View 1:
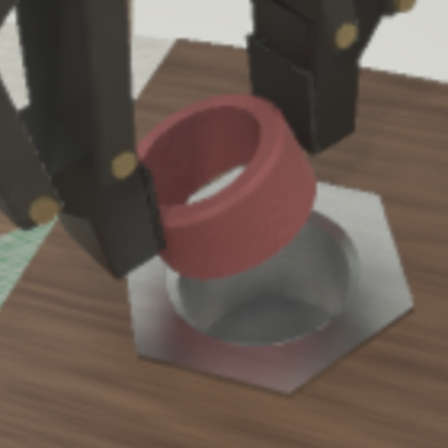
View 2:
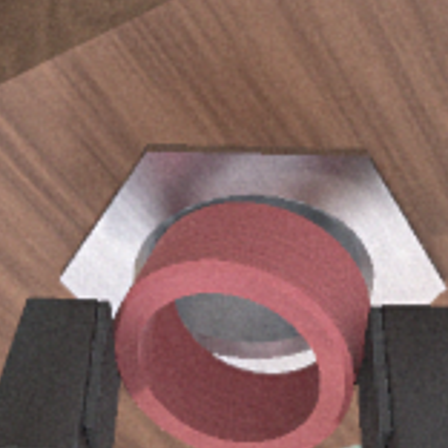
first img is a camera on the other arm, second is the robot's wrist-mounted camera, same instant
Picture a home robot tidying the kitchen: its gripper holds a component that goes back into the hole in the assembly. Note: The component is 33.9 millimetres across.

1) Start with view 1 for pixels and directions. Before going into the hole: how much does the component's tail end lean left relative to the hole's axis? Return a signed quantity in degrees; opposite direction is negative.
18
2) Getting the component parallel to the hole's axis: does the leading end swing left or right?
left
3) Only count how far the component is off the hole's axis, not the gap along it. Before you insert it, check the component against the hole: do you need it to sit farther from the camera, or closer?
Closer
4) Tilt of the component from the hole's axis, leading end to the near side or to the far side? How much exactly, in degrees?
3° to the near side
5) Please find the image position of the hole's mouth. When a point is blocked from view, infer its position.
(262, 270)
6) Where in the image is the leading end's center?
(235, 210)
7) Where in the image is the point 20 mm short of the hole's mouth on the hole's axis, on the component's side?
(252, 196)
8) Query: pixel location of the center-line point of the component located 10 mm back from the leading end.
(212, 176)
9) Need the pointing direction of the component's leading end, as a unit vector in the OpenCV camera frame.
[0.48, 0.51, 0.72]
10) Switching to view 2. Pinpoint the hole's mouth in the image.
(253, 284)
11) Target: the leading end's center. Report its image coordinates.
(256, 304)
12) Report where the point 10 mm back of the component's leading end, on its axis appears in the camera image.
(239, 344)
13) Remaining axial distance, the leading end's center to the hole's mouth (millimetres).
10.8 mm
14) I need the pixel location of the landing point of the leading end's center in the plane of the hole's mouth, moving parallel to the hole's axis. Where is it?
(257, 251)
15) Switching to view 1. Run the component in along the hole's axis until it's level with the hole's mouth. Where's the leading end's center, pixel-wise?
(241, 249)
